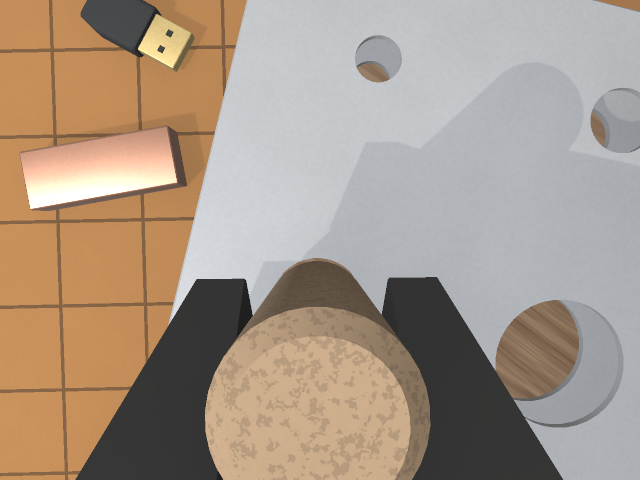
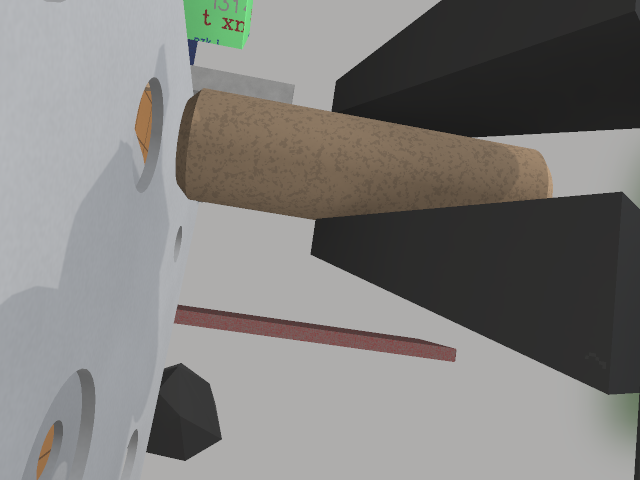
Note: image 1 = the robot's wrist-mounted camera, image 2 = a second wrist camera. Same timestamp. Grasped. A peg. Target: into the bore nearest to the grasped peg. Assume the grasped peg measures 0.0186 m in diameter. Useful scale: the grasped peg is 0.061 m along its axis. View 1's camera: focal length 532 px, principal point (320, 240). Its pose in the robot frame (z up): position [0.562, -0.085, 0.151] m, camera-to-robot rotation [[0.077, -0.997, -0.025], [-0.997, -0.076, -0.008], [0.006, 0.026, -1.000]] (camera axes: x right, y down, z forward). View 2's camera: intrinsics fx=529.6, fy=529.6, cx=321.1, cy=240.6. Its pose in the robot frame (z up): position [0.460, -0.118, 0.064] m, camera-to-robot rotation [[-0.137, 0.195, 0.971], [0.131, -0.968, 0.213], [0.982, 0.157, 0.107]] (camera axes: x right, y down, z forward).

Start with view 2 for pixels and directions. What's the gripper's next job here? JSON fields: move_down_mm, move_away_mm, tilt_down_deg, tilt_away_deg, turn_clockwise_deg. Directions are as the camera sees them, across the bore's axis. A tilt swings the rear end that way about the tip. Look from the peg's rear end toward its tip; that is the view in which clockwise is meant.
{"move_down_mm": 0.0, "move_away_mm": -0.1, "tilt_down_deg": 0, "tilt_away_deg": 0, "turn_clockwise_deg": 0}
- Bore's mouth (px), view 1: (317, 304)
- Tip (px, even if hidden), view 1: (317, 308)
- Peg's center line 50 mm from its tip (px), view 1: (317, 385)
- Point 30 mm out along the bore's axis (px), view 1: (317, 333)
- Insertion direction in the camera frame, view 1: [-0.01, -0.03, 1.00]
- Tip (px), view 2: (185, 142)
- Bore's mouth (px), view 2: (149, 136)
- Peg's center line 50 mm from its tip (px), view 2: (470, 192)
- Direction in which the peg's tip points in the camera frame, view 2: [-0.98, -0.16, -0.11]
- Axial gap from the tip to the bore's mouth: 6 mm
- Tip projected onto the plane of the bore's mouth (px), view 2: (149, 136)
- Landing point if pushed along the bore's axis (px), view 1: (317, 303)
